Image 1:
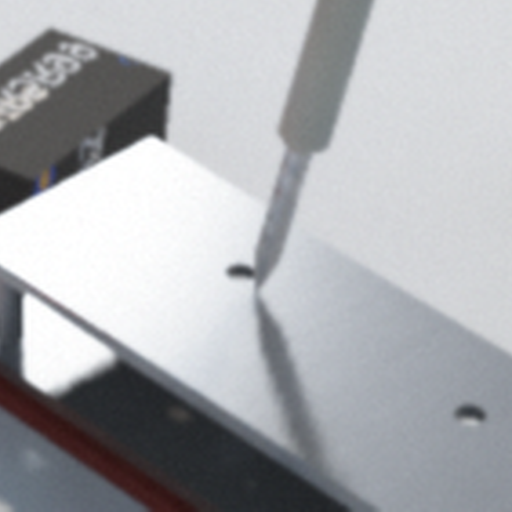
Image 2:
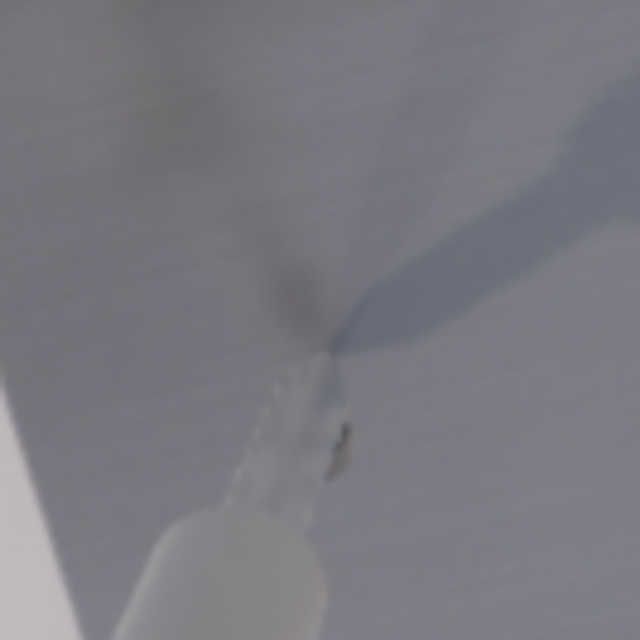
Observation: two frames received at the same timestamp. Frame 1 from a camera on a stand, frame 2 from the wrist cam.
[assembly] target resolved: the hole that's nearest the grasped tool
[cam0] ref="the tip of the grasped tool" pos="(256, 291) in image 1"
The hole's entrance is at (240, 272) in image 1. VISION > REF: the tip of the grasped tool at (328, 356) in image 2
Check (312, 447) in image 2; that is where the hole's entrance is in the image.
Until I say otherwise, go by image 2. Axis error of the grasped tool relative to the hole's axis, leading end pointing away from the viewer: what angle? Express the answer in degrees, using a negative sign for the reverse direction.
6
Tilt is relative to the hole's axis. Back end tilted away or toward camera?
toward
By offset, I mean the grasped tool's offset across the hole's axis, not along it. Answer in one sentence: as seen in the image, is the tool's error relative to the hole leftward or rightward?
Its error is rightward.
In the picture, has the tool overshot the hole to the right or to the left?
It has overshot to the right.
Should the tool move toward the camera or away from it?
away
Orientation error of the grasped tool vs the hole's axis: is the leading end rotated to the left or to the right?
right
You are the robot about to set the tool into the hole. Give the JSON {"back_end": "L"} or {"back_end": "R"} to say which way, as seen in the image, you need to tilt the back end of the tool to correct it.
{"back_end": "R"}
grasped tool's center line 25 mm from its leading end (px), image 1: (299, 150)
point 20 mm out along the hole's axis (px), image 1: (244, 161)
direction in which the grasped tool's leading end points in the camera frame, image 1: [-0.22, 0.91, 0.37]
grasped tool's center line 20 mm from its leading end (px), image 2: (264, 518)
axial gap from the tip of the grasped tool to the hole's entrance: 0 mm
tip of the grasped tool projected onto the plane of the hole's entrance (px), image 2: (328, 354)
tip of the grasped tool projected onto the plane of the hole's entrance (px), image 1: (256, 293)
